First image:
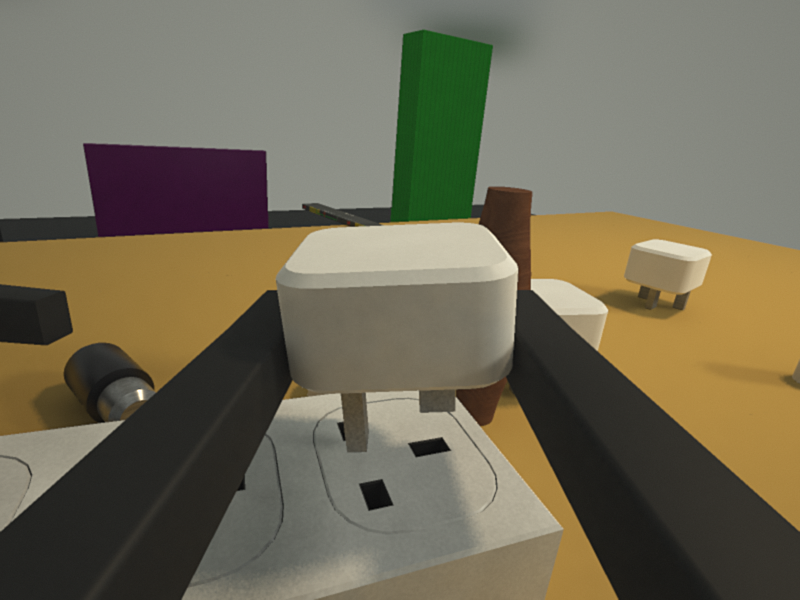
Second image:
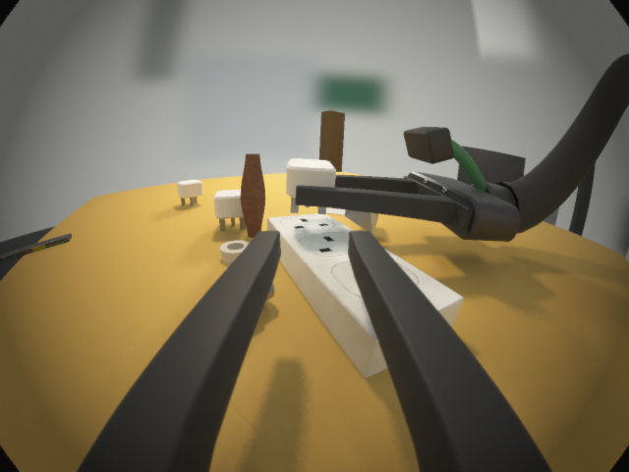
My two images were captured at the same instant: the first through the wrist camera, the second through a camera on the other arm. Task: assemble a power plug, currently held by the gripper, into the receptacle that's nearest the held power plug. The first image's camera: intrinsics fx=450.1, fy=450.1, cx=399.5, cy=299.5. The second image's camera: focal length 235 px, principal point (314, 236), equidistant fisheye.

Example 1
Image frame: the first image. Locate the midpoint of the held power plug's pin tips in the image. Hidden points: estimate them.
(404, 409)
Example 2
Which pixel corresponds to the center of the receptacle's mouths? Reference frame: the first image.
(400, 452)
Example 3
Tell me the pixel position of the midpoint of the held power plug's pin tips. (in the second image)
(307, 209)
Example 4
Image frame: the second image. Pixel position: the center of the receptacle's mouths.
(307, 222)
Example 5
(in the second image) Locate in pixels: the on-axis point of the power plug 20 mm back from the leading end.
(309, 186)
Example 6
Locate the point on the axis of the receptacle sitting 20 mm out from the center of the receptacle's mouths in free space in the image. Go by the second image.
(307, 199)
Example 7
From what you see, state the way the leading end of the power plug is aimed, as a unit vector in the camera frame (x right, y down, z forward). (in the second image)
[-0.07, 0.89, 0.45]
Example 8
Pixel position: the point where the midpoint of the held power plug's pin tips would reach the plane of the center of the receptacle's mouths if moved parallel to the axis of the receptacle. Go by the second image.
(307, 222)
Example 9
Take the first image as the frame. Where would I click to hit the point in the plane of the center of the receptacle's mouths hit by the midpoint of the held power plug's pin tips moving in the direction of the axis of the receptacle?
(400, 452)
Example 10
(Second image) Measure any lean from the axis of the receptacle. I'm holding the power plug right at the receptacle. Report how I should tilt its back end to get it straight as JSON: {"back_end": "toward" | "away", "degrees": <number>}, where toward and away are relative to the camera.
{"back_end": "away", "degrees": 6.7}
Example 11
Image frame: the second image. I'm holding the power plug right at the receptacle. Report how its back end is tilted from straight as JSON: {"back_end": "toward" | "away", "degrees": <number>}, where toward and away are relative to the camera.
{"back_end": "toward", "degrees": 6.7}
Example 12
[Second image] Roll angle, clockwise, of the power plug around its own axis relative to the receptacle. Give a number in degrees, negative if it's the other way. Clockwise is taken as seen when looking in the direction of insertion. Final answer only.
+19.8
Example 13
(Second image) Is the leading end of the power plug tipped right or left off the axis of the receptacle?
left
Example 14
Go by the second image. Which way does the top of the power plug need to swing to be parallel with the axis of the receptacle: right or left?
left
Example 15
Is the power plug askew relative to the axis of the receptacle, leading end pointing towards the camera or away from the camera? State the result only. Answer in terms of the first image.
away
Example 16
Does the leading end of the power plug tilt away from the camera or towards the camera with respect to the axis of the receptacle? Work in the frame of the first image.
away
